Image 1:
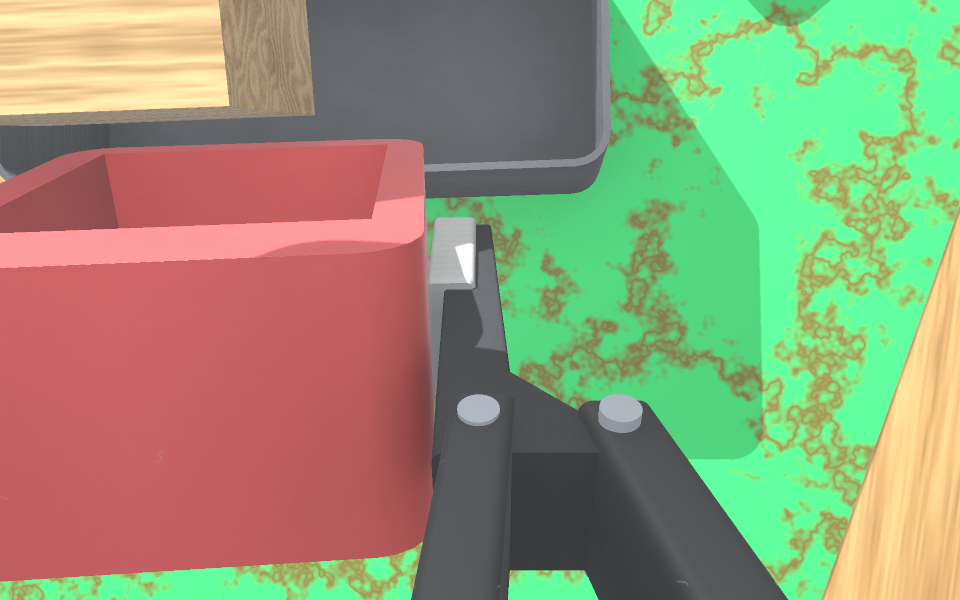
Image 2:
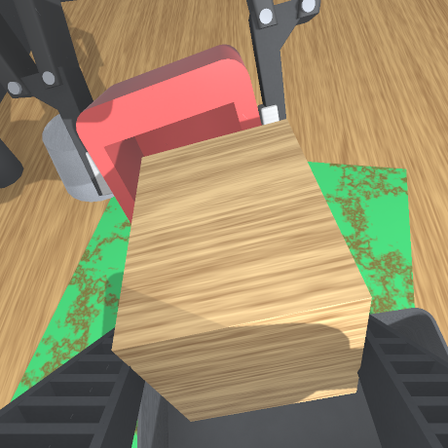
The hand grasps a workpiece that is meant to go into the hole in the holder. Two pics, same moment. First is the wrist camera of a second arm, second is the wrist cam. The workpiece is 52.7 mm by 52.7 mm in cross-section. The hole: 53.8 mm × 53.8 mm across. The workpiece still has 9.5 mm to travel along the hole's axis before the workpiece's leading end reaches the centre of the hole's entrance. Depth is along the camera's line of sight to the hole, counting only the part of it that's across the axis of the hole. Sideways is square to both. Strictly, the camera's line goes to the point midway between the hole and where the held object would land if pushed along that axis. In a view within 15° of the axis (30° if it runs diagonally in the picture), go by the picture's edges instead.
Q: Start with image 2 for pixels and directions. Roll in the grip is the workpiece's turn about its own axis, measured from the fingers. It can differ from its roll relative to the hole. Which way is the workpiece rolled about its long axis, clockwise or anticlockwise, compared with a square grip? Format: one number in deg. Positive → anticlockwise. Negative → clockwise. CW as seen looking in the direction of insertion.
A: 13
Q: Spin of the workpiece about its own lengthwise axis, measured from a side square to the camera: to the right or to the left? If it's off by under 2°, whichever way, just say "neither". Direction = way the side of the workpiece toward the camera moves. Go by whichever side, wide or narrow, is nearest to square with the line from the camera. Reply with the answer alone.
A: left
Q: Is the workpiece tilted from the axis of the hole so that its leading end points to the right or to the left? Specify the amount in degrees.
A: 4° left
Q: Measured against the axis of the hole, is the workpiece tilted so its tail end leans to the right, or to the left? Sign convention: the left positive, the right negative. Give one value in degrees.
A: -4
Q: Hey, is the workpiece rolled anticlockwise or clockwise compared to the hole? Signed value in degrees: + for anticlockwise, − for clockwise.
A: -4
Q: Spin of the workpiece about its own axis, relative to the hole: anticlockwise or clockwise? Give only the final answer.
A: clockwise
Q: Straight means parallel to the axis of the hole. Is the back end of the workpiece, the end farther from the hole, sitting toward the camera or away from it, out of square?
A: Away from it
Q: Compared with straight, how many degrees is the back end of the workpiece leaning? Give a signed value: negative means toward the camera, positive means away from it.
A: +9°
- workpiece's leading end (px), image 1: x=117, y=118
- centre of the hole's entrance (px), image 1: x=212, y=180
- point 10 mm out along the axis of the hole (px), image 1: x=203, y=116
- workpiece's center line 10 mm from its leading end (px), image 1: x=108, y=53
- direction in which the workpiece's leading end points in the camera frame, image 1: [0.04, 0.98, 0.21]
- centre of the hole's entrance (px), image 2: x=192, y=185
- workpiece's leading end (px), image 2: x=229, y=196
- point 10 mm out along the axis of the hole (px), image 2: x=191, y=197
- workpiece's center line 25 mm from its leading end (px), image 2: x=236, y=239
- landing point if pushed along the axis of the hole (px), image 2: x=228, y=185
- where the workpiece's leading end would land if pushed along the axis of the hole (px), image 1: x=128, y=176
